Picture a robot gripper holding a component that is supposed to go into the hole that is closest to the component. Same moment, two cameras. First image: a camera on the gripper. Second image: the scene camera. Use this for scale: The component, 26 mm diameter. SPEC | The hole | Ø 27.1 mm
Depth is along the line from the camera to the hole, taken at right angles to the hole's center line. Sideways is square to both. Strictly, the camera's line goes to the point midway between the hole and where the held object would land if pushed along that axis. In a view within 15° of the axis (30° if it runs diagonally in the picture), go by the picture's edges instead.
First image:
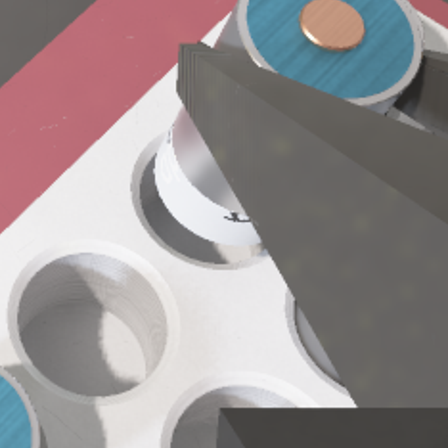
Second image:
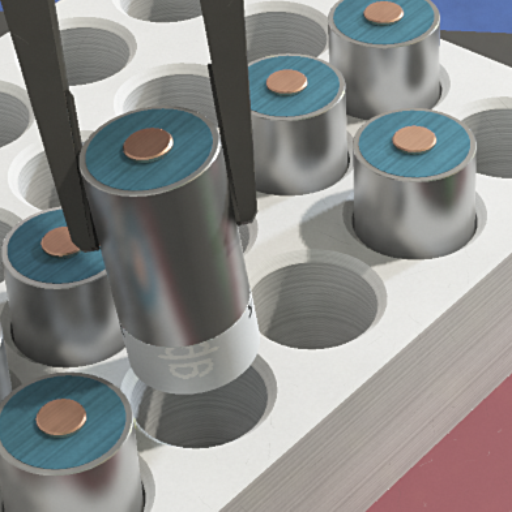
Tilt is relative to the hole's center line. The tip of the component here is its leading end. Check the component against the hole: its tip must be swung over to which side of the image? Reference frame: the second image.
Left

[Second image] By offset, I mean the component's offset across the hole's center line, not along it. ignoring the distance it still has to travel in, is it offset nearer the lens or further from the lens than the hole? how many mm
further from the lens, 1.9 mm

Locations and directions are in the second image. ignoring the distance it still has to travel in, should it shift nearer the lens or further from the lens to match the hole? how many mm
nearer the lens, 1.9 mm
